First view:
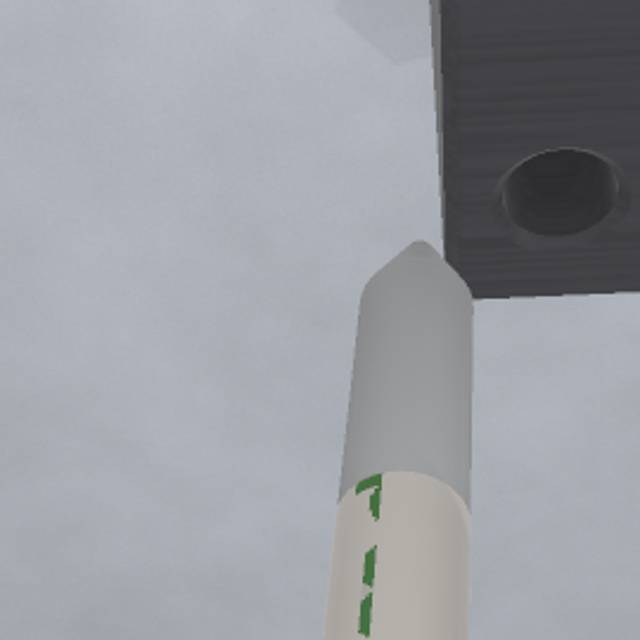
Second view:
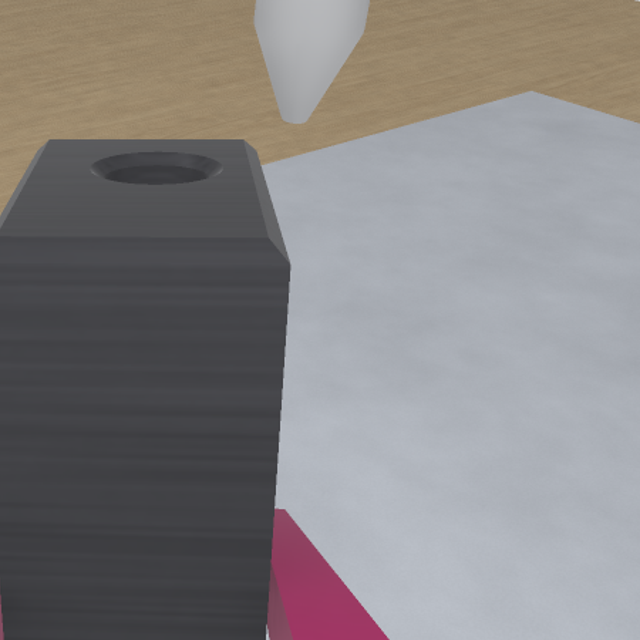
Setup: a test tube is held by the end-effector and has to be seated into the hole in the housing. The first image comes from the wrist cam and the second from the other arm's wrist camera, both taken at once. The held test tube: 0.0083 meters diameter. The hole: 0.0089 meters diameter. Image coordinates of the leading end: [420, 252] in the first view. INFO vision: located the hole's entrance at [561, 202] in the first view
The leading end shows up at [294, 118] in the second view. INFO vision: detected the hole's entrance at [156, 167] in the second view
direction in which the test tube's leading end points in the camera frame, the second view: [-0.03, 0.79, 0.61]
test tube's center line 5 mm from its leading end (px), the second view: [303, 56]
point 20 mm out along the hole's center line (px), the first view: [585, 399]
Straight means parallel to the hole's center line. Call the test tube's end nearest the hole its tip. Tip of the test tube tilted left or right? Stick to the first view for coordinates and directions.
Right
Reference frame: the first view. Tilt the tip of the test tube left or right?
Left
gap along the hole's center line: 3.7 mm
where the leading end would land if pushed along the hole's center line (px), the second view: [291, 164]
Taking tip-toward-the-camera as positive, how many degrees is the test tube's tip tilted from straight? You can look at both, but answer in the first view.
-12 degrees
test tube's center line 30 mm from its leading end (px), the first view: [403, 512]
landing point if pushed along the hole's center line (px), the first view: [418, 218]
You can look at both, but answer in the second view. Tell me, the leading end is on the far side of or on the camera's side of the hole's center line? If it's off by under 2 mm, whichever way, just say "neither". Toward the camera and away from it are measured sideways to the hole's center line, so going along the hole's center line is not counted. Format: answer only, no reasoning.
neither
